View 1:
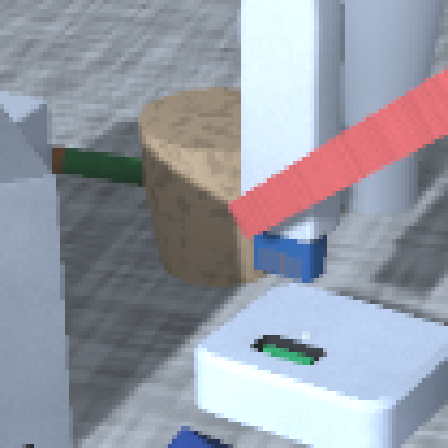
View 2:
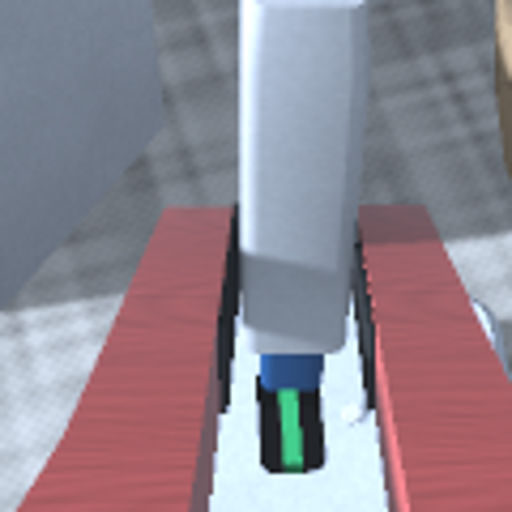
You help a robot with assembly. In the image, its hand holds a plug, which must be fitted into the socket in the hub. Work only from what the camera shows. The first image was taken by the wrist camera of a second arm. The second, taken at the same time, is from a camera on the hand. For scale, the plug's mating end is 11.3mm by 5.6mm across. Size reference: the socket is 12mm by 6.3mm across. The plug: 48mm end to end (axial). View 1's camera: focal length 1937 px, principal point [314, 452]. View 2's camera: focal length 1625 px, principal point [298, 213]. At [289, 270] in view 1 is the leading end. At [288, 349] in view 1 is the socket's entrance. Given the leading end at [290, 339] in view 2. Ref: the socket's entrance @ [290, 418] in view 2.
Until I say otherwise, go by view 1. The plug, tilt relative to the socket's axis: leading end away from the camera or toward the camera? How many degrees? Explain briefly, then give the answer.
If it were straight, the plug would be seen about 63° from end-on
It's seen about 66° from end-on
Its rear end leans 66 - 63 = 3° away from the camera, so its leading end points toward the camera
Final answer: 3 deg toward
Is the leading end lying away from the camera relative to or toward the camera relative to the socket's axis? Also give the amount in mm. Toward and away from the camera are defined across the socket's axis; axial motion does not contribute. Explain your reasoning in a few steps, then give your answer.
View 1: leading end at [289, 270], socket at [288, 349]
View 2: leading end at [290, 339], socket at [290, 418]
Let g be the gap along the axis, d the offset away from view 1's camera, and s the offset to the right in view 1
s ≈ 0.1 mm
In view 1 it looks 12.5 mm out along the axis: 0.87 g + 0.48 d = 12.5
In view 2 it looks 0.2 mm across the axis (right is positive): 0.83 d + 0.55 s = 0.2
Solving: g = 14.3 mm, d = 0.2 mm
Final answer: 0.2 mm away
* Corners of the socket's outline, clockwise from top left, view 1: [246, 348], [267, 332], [330, 351], [310, 367]
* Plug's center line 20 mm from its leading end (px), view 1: [290, 150]
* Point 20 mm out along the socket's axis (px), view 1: [289, 237]
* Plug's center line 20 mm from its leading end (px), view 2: [296, 200]
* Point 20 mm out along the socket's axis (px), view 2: [287, 303]
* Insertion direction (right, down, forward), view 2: [0.01, 0.61, 0.79]
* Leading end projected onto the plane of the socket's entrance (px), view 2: [292, 418]
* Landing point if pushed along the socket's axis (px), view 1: [288, 349]
